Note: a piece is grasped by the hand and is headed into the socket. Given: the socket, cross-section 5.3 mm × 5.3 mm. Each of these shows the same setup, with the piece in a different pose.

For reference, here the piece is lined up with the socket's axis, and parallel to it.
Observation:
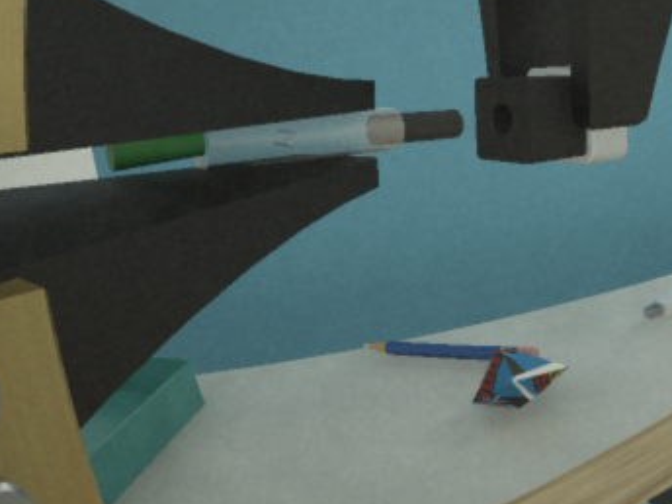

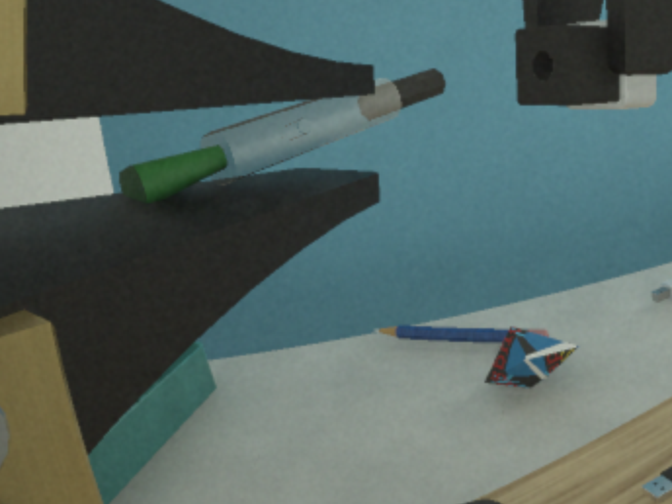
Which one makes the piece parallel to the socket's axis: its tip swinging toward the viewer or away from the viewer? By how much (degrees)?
Toward, 12 deg
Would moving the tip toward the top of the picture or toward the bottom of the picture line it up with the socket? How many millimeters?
Up, 2.3 mm
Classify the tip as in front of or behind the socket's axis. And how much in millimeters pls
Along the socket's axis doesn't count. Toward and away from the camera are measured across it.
Behind, 2.8 mm

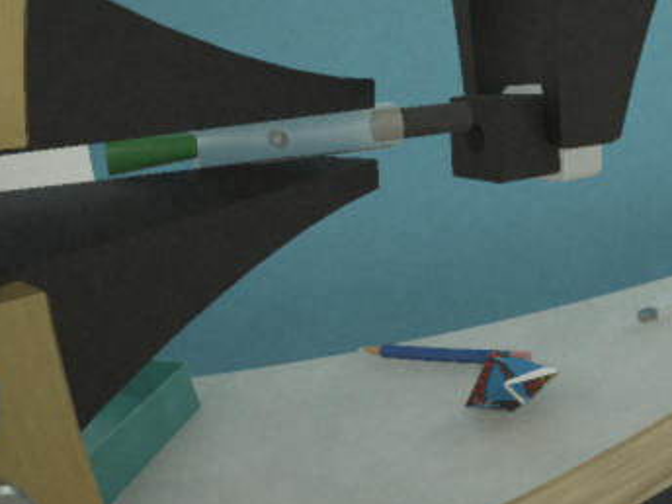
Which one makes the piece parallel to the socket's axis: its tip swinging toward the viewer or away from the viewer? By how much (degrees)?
Away, 10 deg
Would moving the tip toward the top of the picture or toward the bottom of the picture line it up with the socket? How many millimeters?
Down, 4.0 mm
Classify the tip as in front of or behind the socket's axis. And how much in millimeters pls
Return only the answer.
In front, 8.4 mm

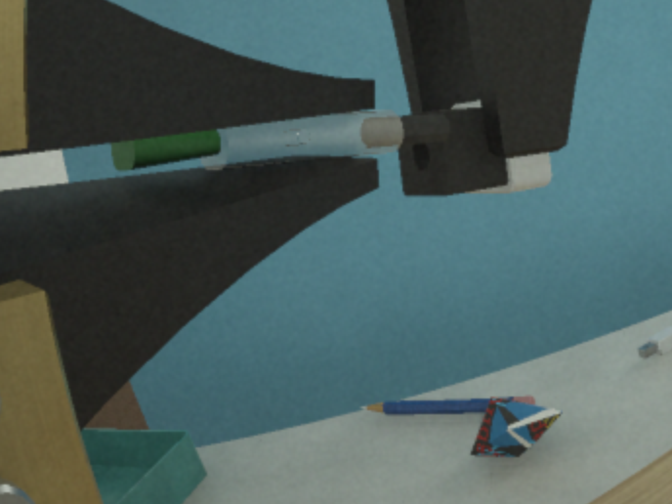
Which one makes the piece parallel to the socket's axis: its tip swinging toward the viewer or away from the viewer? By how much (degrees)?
Toward, 10 deg
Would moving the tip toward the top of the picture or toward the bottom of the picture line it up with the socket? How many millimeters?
Down, 4.3 mm
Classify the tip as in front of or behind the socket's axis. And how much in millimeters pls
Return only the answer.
In front, 8.0 mm

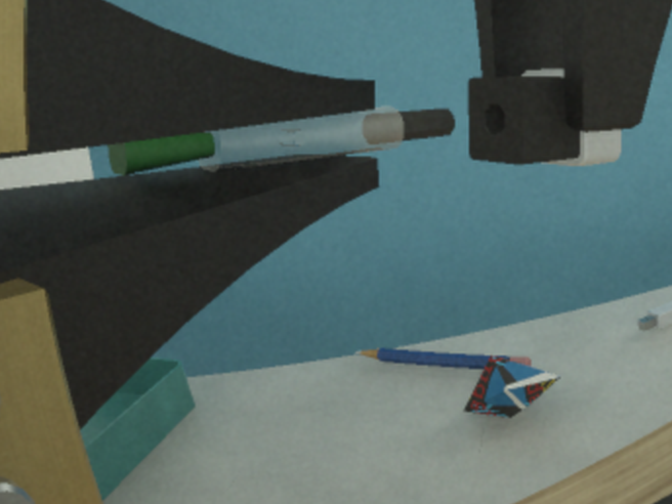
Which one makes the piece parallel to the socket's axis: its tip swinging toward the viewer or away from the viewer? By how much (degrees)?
Toward, 7 deg
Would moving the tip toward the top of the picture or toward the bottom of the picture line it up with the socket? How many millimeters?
Down, 0.1 mm
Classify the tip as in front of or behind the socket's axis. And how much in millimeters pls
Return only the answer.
Behind, 2.2 mm

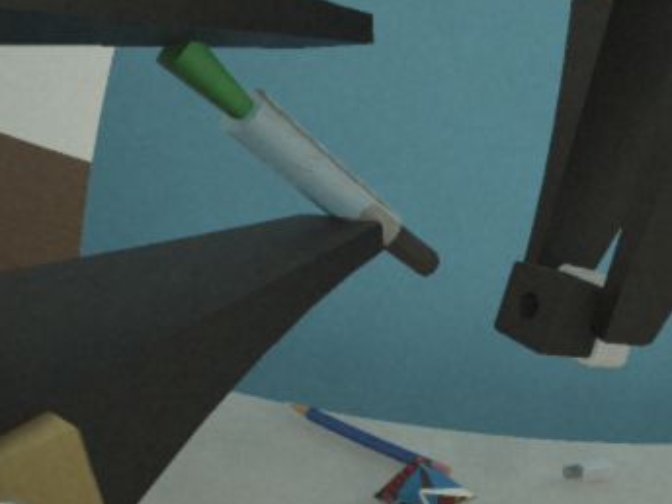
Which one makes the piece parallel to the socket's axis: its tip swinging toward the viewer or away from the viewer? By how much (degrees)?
Toward, 9 deg
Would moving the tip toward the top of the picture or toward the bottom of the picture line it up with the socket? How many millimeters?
Down, 3.9 mm
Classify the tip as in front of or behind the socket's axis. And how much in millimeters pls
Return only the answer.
Behind, 0.4 mm

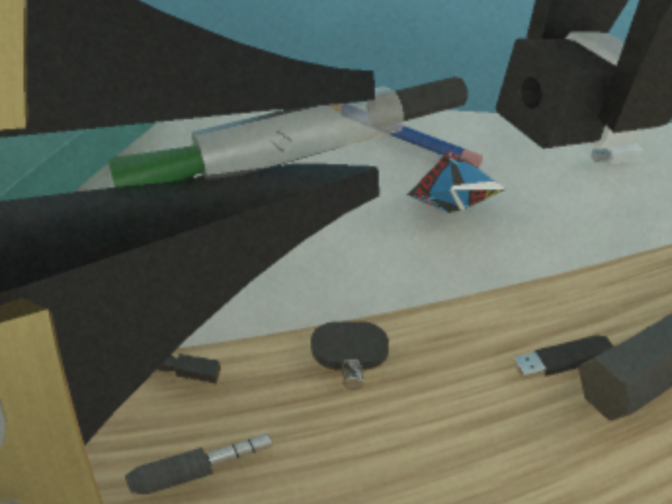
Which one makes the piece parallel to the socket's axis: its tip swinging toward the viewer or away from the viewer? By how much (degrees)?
Away, 7 deg
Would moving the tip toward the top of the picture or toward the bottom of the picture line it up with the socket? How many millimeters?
Down, 1.0 mm
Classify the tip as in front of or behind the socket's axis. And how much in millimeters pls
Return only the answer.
Behind, 1.8 mm

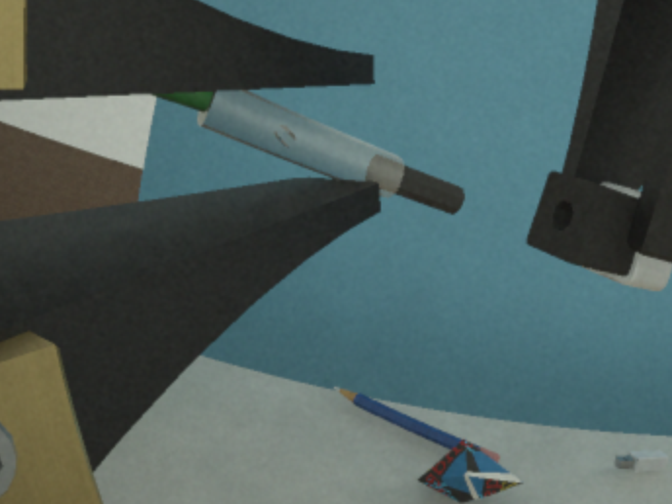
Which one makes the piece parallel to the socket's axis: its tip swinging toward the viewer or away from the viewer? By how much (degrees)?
Away, 1 deg
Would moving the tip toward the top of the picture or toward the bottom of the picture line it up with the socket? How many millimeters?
Up, 3.0 mm
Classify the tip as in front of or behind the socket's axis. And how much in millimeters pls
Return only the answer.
Behind, 1.2 mm
